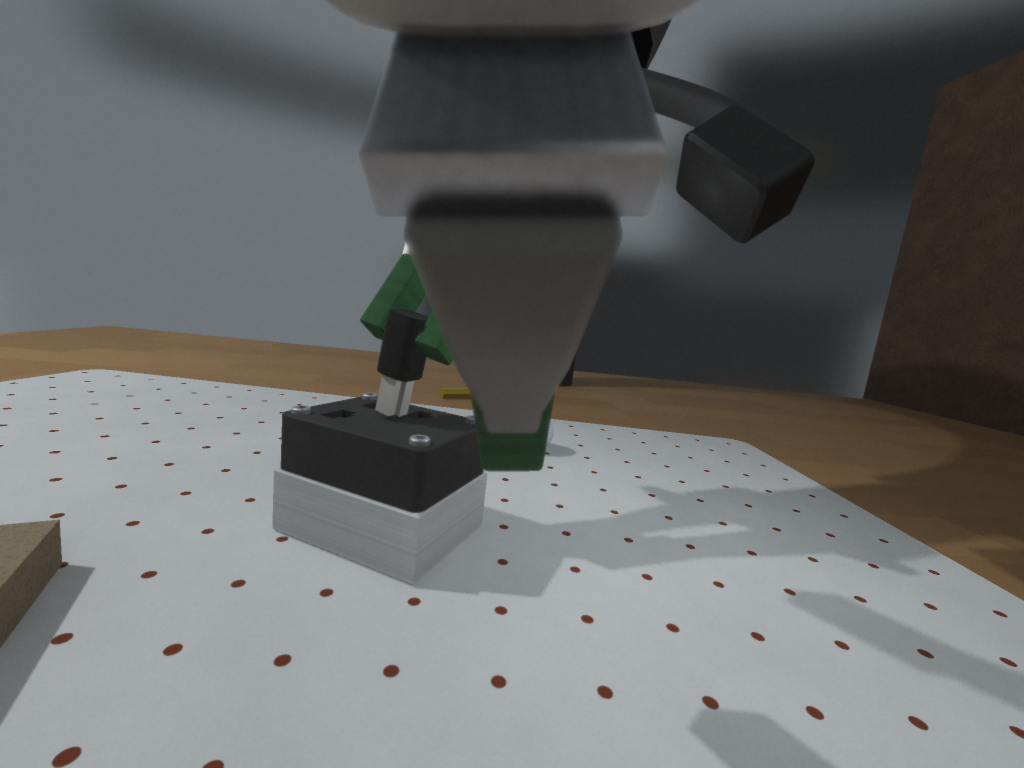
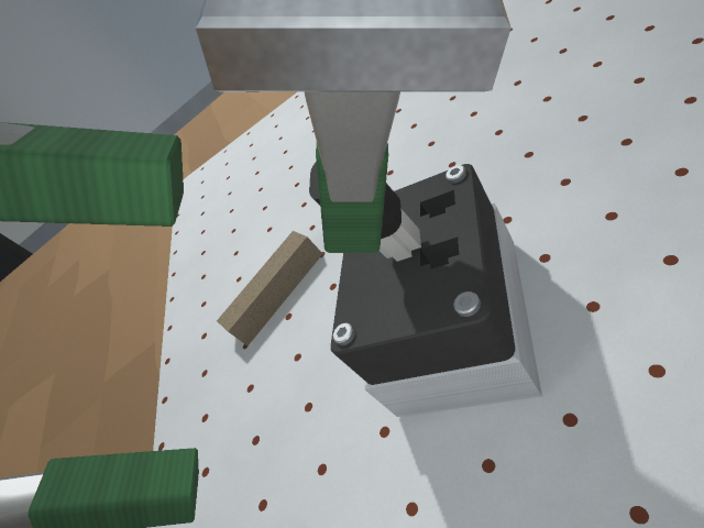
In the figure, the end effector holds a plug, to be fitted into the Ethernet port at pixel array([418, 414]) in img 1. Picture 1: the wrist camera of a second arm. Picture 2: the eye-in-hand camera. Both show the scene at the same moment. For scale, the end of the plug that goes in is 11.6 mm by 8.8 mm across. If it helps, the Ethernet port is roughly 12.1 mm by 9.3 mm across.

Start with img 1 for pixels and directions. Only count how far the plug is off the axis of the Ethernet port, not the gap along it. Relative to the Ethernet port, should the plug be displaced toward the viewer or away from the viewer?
Away from the viewer
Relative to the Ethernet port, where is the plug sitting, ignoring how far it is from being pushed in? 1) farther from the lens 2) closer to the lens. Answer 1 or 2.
2
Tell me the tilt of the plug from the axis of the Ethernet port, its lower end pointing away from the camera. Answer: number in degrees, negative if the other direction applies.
7
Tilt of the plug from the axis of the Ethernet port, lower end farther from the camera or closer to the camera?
farther
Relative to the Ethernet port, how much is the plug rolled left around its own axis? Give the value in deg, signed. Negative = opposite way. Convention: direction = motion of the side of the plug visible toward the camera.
0
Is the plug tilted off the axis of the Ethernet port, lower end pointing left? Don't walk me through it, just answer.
yes
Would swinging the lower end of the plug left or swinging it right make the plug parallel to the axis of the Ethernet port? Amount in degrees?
right, 8°
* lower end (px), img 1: (391, 410)
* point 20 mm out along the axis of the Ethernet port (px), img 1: (422, 366)
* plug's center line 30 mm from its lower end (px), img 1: (407, 336)
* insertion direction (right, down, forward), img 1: [-0.11, 0.98, 0.17]
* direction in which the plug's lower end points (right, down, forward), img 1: [-0.26, 0.93, 0.25]
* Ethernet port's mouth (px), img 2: (439, 251)
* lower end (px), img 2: (403, 244)
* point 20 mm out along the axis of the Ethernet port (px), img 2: (409, 206)
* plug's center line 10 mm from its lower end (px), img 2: (387, 228)
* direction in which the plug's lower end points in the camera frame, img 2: [0.54, 0.44, 0.72]
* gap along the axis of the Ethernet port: 2 mm
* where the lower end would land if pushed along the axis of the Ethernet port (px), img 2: (407, 249)
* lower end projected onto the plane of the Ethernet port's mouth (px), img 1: (391, 416)
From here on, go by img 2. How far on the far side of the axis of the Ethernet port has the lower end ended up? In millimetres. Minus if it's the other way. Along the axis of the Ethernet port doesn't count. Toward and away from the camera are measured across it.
9
